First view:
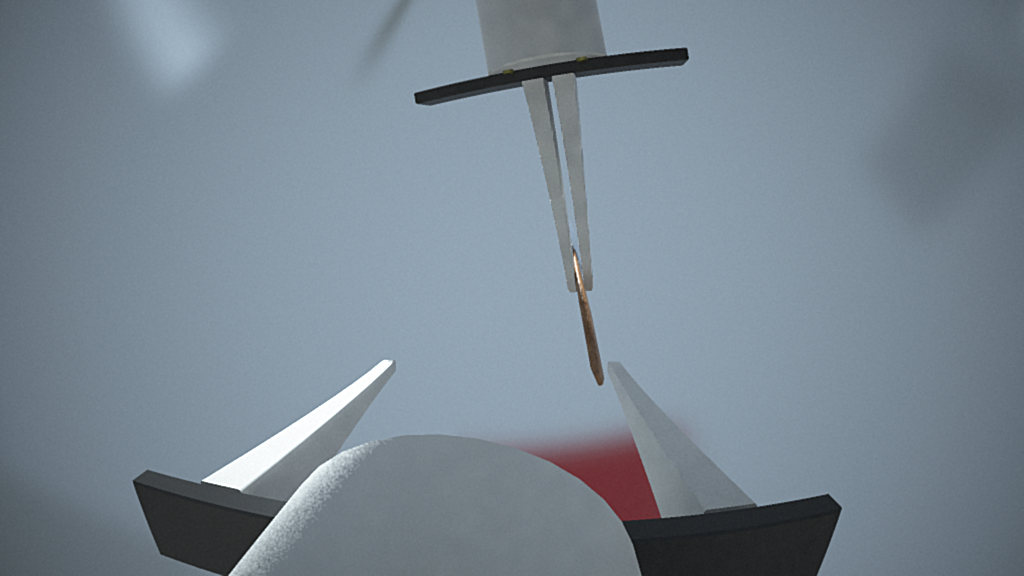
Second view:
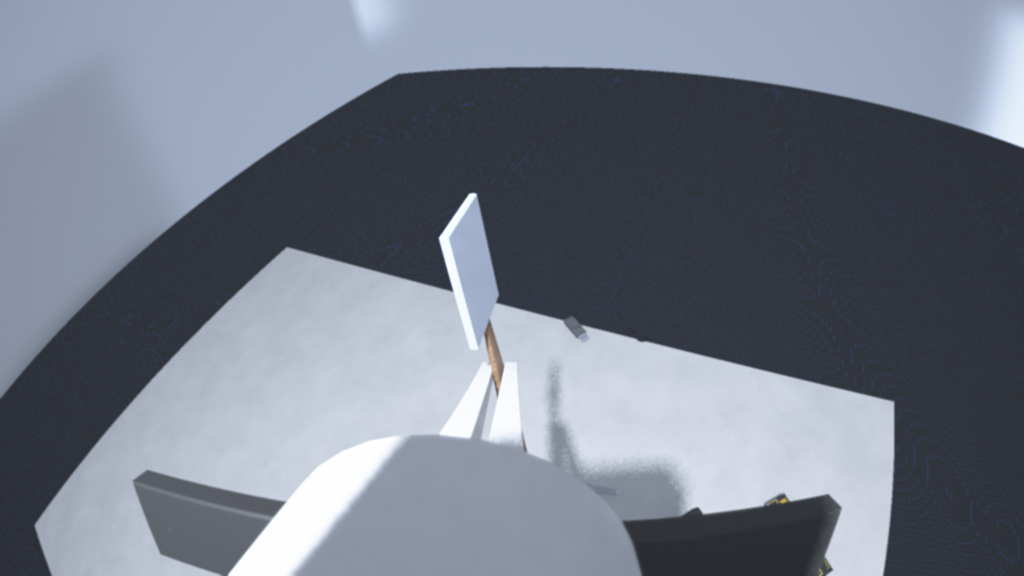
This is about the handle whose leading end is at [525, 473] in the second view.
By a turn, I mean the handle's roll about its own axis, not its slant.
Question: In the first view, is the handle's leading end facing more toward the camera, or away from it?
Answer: Toward

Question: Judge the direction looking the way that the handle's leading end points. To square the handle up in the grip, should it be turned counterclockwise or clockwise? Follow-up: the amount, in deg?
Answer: 9° counterclockwise

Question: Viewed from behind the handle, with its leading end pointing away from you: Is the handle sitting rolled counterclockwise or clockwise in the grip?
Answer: Clockwise

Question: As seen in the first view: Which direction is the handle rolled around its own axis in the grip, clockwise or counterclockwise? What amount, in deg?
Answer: 9° counterclockwise
